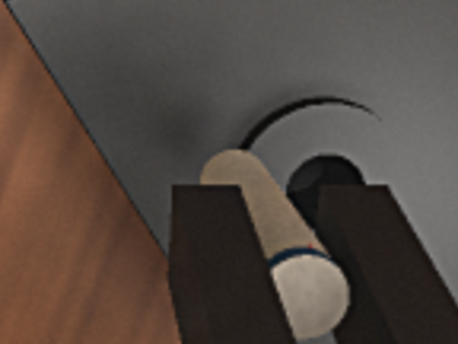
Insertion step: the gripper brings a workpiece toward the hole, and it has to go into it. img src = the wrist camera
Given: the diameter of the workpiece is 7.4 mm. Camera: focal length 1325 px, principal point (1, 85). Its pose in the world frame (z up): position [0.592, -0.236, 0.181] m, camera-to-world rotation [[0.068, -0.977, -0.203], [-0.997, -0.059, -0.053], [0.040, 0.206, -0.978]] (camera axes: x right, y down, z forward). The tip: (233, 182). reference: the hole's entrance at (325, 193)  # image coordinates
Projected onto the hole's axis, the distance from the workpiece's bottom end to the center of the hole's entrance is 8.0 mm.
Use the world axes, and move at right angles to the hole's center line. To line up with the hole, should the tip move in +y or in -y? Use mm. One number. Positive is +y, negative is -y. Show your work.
Move right ≈ 12.7 mm, along [0.07, -1.00, 0.00]
Move down in the image ≈ 3.8 mm, along [-1.00, -0.07, 0.00]
y: 12.7 × -1.0 + 3.8 × -0.07 = -13.0 mm
Answer: -13.0

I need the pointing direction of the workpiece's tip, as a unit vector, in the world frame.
[0.00, -0.04, -1.00]

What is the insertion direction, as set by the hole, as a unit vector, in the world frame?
[0.00, 0.00, -1.00]

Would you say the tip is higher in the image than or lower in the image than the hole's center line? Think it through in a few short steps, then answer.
Tip at (233, 182), hole at (325, 193)
Gap along the axis ≈ 8.0 mm
Pushed straight in, it lands at (219, 163)
Its miss has a component of 31.5 px up in the image
Scale that way ≈ 8.32 px/mm
Offset = 31.5 / 8.32 = 3.8 mm
Answer: Higher

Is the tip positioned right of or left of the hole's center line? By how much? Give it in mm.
Left, 12.7 mm

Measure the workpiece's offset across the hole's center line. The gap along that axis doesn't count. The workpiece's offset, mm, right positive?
-12.7 mm

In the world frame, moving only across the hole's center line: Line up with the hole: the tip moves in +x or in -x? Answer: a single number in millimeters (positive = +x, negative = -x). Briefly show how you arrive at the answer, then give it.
Move right ≈ 12.7 mm, along [0.07, -1.00, 0.00]
Move down in the image ≈ 3.8 mm, along [-1.00, -0.07, 0.00]
x: 12.7 × 0.07 + 3.8 × -1.0 = -2.9 mm
Answer: -2.9

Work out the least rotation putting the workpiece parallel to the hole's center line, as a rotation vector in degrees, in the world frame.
[2, 0, 0]
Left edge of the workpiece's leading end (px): (199, 182)
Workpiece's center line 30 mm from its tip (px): (292, 277)
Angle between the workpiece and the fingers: 11 degrees
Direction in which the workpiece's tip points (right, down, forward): [0.00, -0.21, 0.98]
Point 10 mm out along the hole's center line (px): (351, 219)
